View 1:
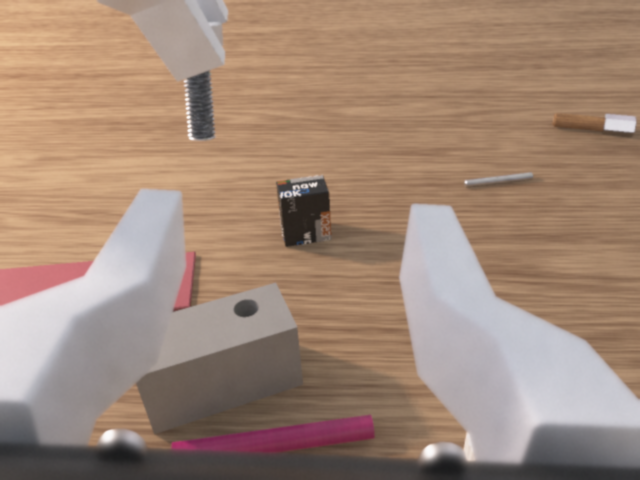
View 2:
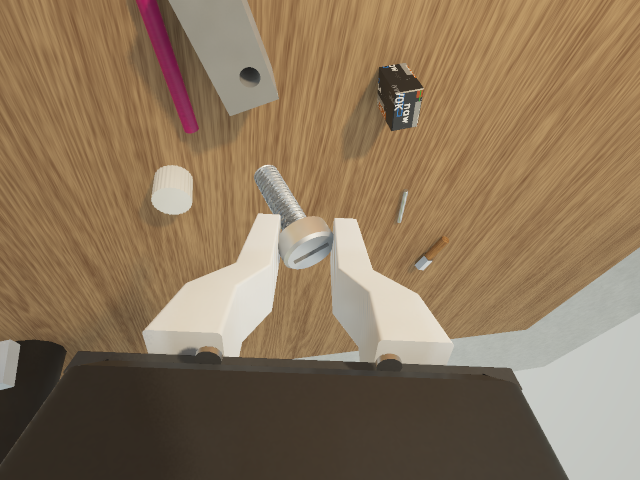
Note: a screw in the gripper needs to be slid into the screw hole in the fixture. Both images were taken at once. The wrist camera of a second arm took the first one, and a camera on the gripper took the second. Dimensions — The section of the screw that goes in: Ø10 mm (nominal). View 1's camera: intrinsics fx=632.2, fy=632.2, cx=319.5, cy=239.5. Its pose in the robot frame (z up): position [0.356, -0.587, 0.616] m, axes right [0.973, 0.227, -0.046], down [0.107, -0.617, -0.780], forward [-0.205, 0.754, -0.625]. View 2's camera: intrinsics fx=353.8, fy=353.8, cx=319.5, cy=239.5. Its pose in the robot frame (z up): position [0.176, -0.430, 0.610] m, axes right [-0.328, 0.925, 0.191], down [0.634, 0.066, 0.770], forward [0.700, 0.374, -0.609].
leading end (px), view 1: [202, 138]
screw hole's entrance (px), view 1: [246, 308]
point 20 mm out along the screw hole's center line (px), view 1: [240, 275]
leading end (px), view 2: [265, 174]
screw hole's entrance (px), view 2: [249, 77]
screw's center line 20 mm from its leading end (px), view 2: [286, 210]
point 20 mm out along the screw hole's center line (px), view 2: [252, 96]
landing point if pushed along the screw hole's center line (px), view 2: [249, 67]
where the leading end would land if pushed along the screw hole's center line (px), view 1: [233, 308]
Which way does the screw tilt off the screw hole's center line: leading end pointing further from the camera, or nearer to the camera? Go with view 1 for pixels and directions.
nearer
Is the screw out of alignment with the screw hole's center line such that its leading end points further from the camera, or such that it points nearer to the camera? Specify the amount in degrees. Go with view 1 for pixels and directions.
nearer, 16 deg
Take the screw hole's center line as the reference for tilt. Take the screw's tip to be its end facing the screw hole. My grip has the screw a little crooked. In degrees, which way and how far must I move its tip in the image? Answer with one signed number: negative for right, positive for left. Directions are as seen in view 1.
-6°
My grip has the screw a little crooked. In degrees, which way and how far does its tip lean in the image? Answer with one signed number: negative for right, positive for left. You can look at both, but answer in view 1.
6°
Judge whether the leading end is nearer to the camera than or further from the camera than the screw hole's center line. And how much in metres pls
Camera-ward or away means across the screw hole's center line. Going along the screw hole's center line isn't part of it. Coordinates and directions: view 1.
further, 0.0013 m
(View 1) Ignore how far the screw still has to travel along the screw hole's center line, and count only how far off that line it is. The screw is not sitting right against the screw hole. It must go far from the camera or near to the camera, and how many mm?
Near to the camera, by 1.3 mm.
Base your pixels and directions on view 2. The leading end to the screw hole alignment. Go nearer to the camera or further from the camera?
further
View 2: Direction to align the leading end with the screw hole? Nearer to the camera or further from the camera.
further
